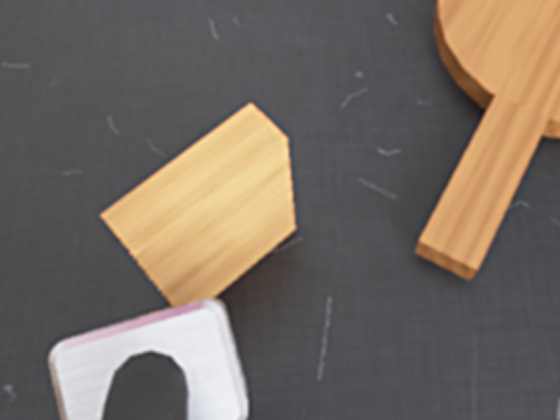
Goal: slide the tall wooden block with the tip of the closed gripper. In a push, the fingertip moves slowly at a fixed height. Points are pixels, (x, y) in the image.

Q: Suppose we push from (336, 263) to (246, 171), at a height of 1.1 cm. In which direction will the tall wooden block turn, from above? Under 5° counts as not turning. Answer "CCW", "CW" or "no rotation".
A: CCW
